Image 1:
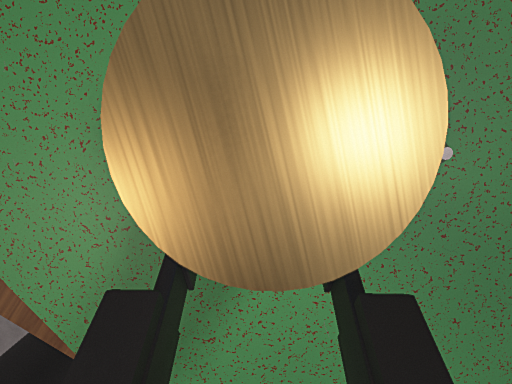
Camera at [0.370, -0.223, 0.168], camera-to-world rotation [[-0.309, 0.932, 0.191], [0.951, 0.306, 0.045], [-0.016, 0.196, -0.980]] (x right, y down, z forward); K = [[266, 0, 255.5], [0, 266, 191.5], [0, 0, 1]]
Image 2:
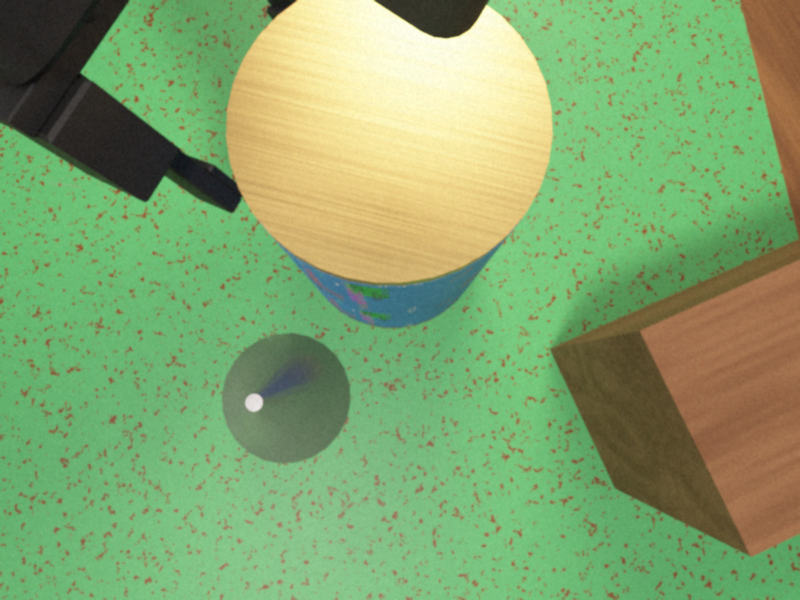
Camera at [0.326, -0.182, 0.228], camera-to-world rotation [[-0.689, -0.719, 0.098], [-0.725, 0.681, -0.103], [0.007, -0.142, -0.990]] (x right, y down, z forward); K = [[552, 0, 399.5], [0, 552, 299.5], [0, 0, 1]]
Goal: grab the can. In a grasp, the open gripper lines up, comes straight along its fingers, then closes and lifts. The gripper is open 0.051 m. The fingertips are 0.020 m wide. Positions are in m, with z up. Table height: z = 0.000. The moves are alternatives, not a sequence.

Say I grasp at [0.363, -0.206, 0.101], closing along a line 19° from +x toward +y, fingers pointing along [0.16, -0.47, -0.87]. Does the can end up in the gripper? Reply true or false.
false

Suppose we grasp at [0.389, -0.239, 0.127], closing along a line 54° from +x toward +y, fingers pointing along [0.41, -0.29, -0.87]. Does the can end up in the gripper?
No
